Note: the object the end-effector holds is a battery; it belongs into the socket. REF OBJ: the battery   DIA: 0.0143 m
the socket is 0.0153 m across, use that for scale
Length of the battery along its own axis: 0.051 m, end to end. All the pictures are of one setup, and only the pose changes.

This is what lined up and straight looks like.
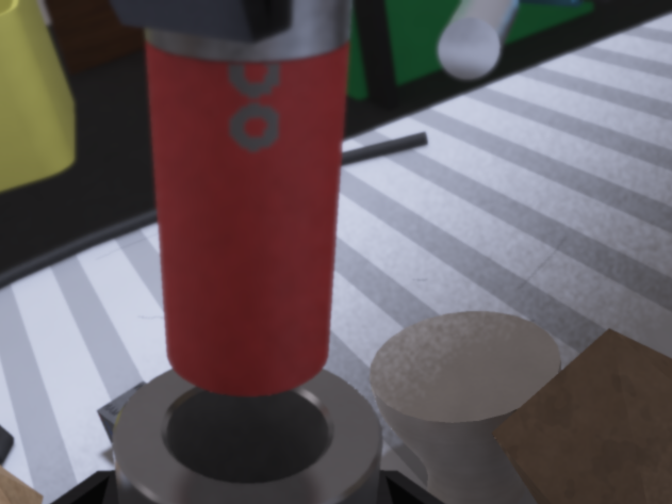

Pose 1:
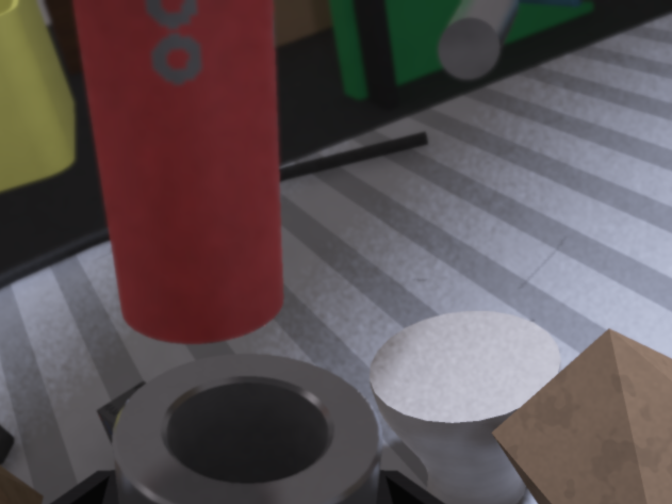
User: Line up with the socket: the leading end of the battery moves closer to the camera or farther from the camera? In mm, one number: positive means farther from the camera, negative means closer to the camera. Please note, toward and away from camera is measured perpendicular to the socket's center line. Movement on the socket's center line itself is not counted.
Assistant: -2.5

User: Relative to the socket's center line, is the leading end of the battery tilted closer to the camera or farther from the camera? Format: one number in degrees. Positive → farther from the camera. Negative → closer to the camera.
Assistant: -2

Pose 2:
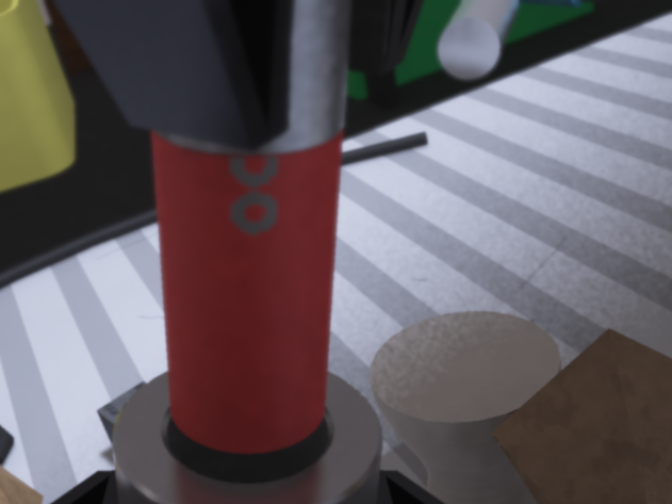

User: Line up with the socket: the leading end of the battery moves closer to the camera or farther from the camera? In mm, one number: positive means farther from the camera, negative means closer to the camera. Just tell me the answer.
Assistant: 0.0

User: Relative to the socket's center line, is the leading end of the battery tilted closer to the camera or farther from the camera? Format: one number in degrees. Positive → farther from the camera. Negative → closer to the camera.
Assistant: 0

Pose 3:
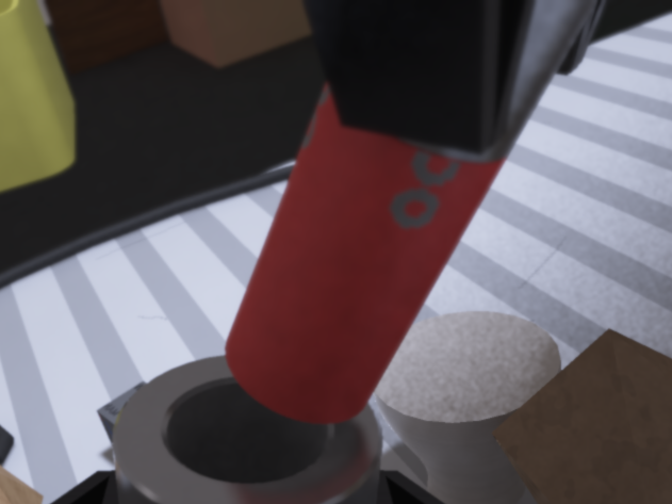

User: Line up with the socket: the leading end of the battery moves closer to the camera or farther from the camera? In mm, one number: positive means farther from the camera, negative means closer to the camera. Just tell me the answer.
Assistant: -2.4

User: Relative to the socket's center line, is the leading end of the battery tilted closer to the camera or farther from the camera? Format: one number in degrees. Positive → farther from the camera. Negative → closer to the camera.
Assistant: 6

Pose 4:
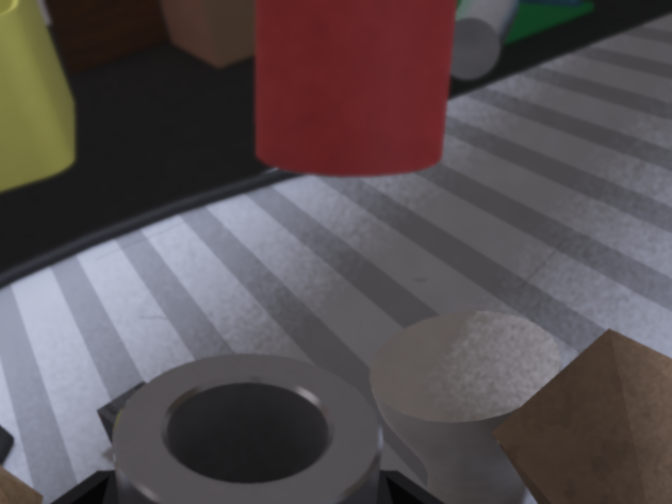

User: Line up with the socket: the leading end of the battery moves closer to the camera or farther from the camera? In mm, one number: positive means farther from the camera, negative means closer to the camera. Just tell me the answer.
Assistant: -1.7

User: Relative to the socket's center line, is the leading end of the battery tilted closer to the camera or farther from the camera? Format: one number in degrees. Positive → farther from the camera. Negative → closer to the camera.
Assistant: -8

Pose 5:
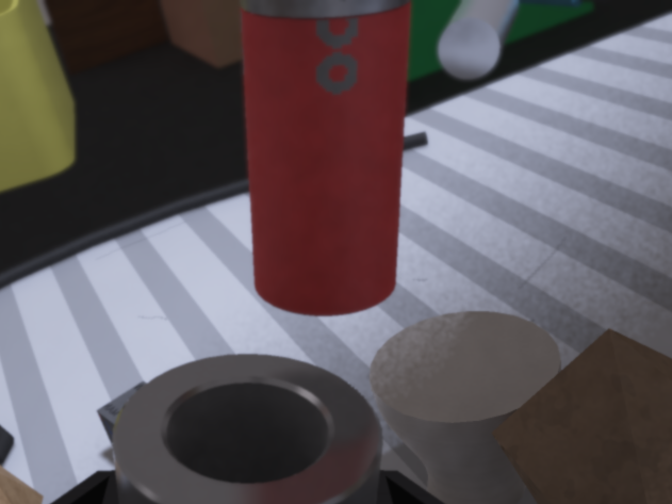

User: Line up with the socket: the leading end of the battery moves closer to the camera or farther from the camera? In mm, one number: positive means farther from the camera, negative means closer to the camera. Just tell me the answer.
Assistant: -13.7

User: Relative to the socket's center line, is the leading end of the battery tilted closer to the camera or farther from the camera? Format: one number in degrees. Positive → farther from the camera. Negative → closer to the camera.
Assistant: -2

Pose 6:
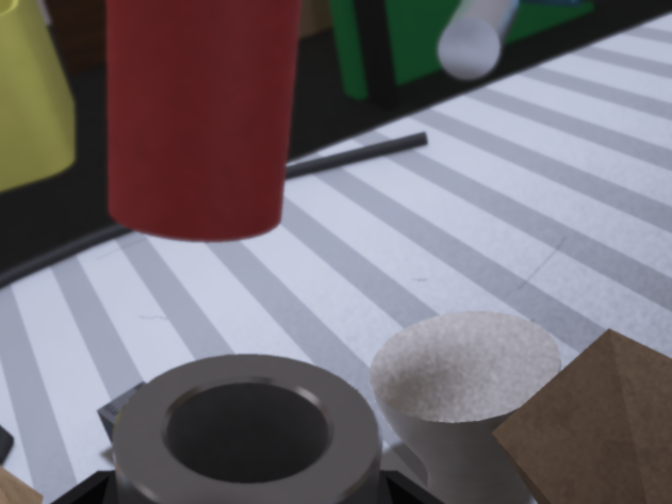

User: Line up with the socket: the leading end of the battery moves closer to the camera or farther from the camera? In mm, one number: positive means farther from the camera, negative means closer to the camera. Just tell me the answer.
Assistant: -3.0

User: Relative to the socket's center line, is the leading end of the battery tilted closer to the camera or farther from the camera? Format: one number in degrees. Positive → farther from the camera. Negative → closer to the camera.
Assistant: -7

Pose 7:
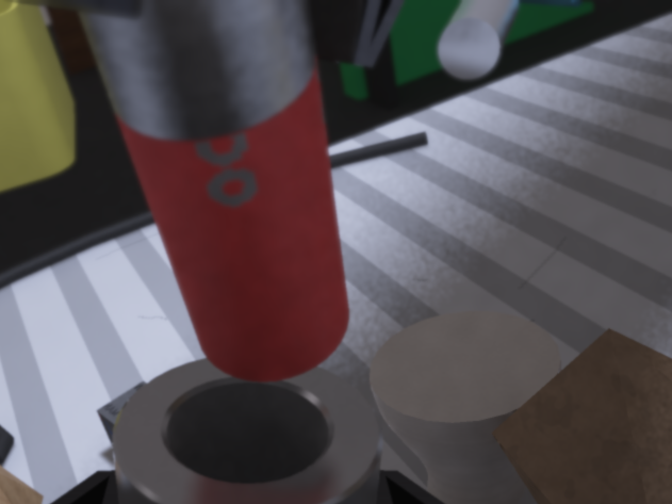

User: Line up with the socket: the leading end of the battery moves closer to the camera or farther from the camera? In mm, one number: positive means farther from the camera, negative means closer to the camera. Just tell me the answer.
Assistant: -5.0

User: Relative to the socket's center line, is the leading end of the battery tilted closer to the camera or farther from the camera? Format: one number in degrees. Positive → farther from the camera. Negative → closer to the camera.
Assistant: 18
